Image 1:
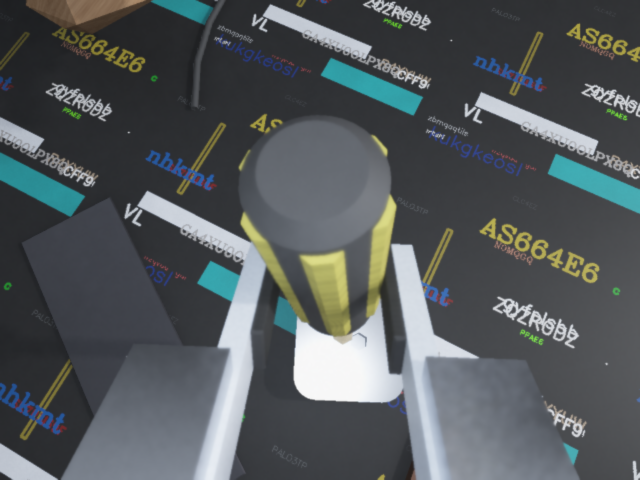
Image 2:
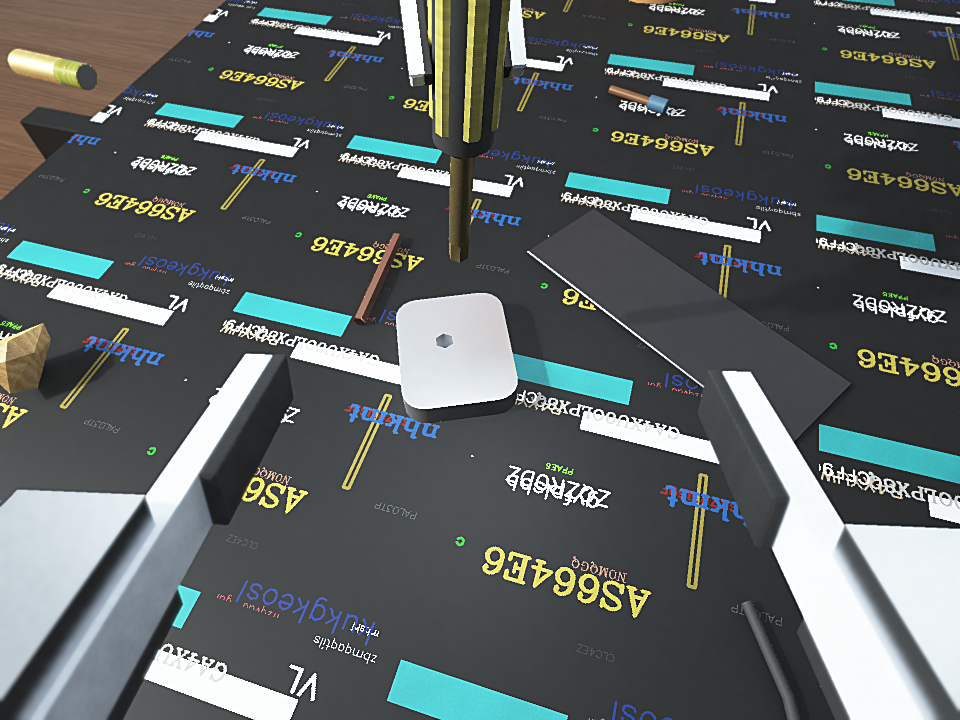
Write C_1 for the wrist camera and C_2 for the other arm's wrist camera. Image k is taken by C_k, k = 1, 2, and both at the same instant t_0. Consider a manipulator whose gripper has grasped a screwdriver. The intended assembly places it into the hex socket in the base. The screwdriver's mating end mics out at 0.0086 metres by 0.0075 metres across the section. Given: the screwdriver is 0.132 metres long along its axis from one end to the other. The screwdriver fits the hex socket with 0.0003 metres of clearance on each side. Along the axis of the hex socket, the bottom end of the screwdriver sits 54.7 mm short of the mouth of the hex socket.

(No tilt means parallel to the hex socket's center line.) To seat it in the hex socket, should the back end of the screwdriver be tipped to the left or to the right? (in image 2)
left
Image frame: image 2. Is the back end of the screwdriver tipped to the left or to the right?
right
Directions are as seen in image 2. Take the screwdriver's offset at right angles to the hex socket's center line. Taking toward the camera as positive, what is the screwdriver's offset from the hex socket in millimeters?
-2.2 mm
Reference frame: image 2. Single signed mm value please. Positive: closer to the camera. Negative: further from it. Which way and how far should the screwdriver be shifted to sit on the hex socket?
2.2
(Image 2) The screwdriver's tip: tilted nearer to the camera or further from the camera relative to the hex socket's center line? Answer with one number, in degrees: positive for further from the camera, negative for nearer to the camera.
4
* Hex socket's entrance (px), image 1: (358, 341)
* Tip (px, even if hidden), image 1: (342, 334)
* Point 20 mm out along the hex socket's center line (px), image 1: (361, 338)
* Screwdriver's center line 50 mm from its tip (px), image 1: (337, 306)
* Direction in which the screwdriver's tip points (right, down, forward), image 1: [0.08, 0.35, 0.93]
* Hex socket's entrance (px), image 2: (444, 340)
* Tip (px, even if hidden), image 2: (458, 255)
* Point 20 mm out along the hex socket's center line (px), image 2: (441, 314)
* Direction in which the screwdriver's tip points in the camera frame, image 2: [-0.06, 0.53, 0.84]
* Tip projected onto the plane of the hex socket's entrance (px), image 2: (463, 335)
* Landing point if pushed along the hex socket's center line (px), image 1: (339, 344)
